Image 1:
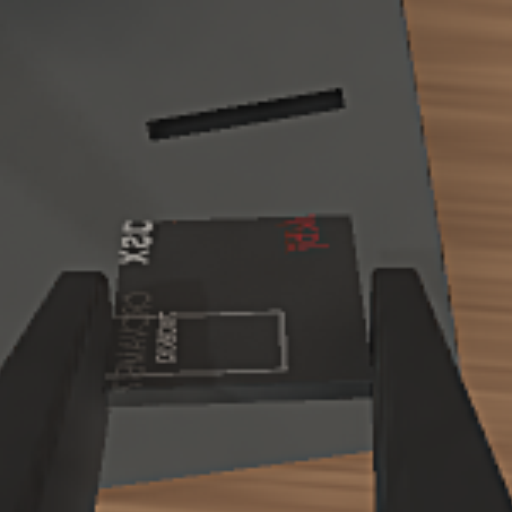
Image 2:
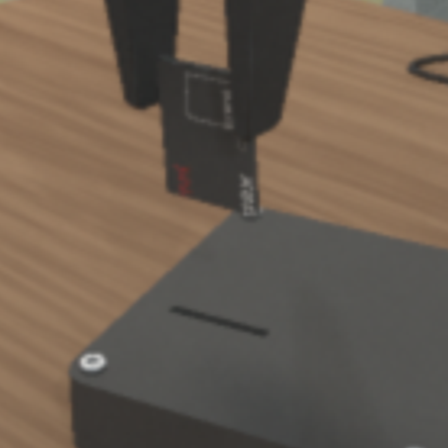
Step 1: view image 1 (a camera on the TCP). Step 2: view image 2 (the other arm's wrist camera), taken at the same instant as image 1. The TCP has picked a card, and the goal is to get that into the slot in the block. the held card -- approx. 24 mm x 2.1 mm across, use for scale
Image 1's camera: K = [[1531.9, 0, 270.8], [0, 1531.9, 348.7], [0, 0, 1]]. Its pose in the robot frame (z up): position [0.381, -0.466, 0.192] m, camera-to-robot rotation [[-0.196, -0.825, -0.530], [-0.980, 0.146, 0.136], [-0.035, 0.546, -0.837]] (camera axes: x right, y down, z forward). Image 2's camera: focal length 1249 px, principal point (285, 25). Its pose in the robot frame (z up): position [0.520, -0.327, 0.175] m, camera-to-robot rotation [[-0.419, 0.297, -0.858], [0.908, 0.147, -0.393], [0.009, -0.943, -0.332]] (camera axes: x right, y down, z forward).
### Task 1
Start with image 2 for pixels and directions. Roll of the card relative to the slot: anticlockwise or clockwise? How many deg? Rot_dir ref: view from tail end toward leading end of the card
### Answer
Clockwise, 9.7°
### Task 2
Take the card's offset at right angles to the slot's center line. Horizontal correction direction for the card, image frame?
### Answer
right
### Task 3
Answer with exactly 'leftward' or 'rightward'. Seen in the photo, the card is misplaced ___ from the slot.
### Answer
leftward
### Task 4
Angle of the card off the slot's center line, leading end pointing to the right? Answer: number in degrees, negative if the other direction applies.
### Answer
2.9
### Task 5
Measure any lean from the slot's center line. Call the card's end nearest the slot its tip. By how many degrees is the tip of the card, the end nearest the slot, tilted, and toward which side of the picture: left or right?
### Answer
2.9° to the right
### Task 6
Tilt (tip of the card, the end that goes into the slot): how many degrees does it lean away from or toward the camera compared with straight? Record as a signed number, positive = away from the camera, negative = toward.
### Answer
-1.5°
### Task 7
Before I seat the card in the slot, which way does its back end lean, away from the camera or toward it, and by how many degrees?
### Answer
Away from the camera, by 1.5 degrees.
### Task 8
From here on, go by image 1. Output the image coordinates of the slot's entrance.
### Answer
(244, 115)
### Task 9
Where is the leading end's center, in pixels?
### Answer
(238, 226)
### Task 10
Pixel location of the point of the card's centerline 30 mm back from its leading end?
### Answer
(239, 382)
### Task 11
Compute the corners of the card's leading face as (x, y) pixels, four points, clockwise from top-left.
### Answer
(125, 221), (350, 213), (350, 231), (126, 239)
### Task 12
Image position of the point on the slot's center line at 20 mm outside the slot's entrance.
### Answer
(236, 189)
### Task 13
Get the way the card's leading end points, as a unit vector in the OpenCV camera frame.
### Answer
[-0.02, -0.54, 0.84]
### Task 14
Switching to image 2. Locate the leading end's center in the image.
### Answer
(212, 203)
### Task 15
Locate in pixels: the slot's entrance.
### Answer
(218, 321)
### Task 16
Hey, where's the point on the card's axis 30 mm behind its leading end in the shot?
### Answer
(203, 74)
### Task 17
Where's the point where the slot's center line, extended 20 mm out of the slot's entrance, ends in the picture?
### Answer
(217, 242)
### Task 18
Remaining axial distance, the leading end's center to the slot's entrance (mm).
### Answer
29.8 mm
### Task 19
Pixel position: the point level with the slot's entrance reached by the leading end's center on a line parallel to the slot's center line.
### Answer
(213, 321)
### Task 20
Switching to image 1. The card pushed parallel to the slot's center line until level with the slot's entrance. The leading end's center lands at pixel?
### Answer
(251, 110)
